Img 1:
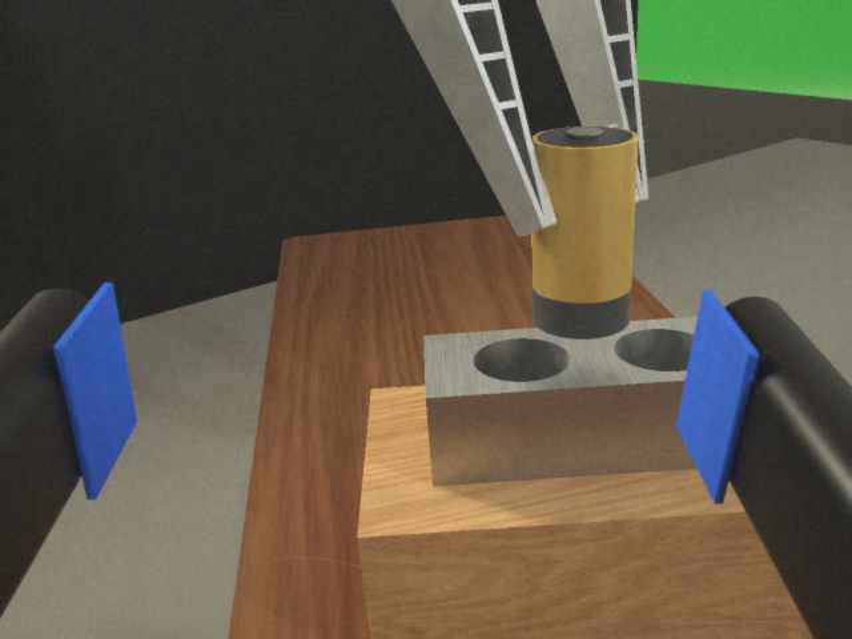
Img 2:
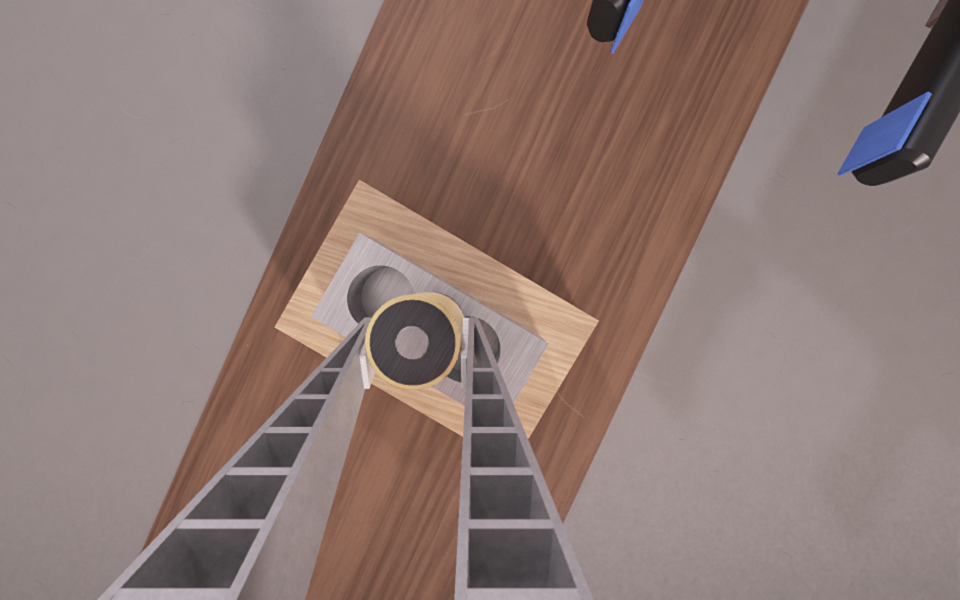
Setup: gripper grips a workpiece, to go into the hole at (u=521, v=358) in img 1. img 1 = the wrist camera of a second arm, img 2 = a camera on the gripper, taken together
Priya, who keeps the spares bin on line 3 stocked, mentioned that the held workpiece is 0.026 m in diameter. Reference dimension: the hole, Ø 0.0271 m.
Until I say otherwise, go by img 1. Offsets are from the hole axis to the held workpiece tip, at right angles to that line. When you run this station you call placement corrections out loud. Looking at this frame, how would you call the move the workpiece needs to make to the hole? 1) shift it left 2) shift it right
1
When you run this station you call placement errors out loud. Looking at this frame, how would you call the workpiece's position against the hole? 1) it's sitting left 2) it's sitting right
2
